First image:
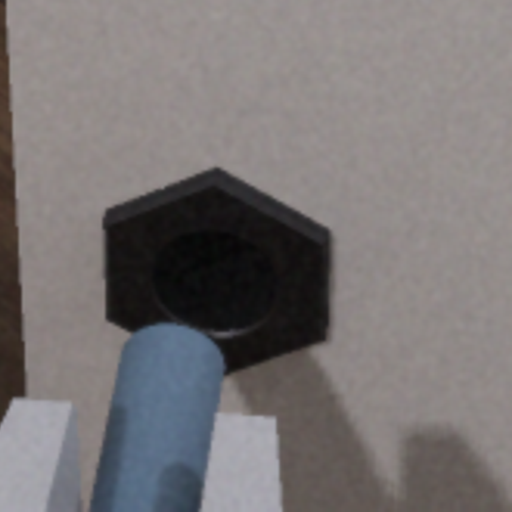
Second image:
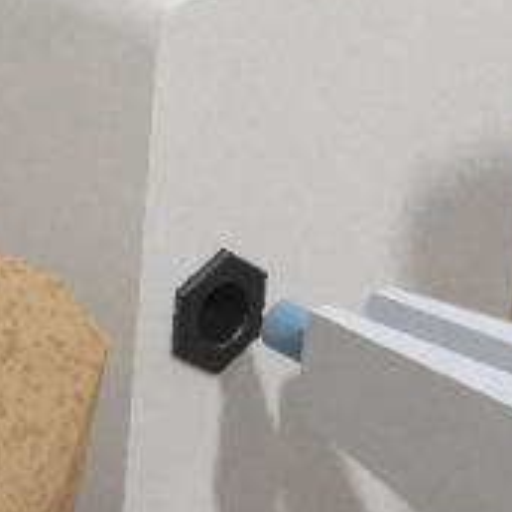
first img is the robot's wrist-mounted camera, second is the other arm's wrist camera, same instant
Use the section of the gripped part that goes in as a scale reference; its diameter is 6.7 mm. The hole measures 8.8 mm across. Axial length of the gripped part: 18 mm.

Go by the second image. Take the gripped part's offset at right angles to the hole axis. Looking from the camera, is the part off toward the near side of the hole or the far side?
Near side

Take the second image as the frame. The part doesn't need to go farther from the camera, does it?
Yes, it does.

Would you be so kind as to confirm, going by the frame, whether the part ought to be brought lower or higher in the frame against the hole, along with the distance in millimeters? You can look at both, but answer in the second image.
Lower, 2 mm
